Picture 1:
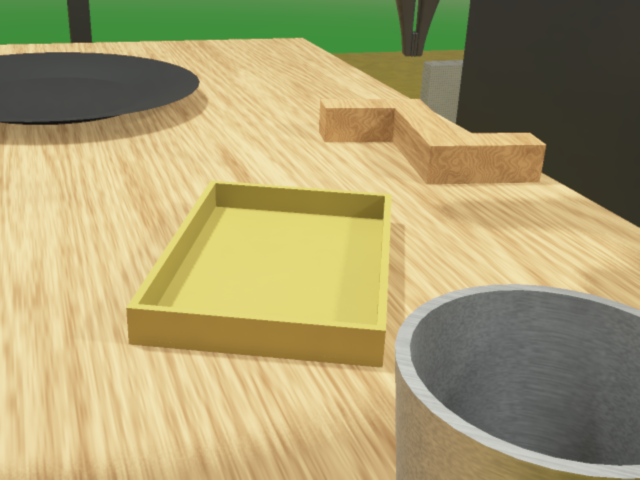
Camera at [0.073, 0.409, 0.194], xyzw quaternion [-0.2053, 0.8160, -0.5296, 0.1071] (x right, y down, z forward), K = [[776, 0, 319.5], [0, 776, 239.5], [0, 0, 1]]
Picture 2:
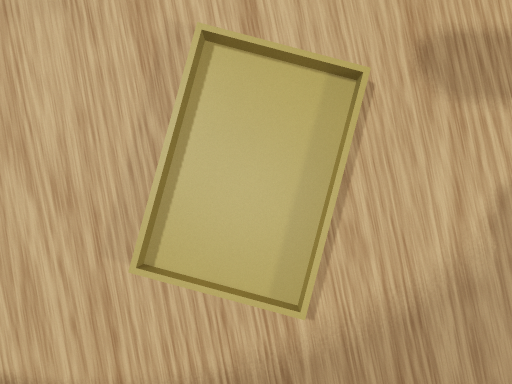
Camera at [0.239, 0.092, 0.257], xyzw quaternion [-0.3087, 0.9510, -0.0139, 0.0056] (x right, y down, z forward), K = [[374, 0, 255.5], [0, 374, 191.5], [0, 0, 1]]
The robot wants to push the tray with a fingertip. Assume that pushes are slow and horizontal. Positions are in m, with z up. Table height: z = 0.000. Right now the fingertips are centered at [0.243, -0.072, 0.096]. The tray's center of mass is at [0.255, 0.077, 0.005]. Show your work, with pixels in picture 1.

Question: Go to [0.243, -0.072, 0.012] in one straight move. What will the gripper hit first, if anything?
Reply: Path of the gripper's tip: [411, 55] to [400, 176]
Height above the table: 0.096 m to 0.012 m
Nothing is in the way.
Answer: Nothing
